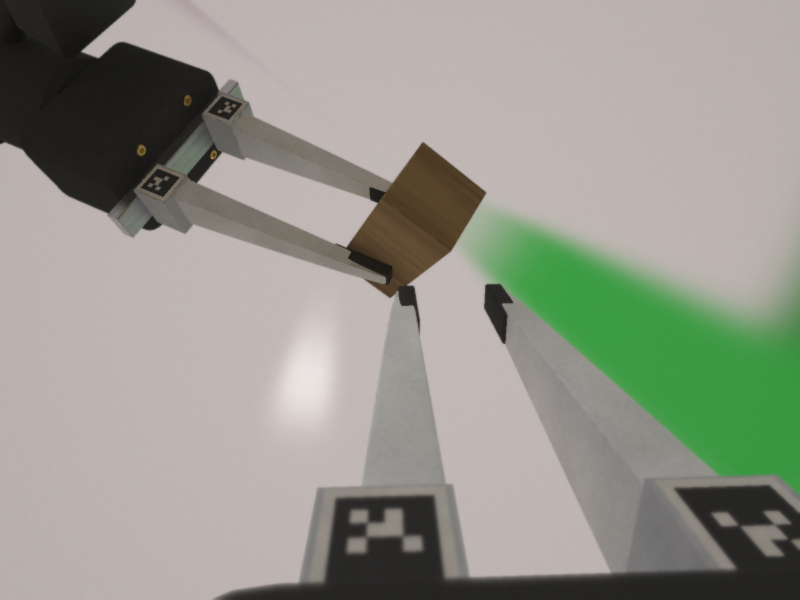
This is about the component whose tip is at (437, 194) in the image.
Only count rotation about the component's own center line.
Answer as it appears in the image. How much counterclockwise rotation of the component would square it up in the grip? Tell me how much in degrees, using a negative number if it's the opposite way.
5
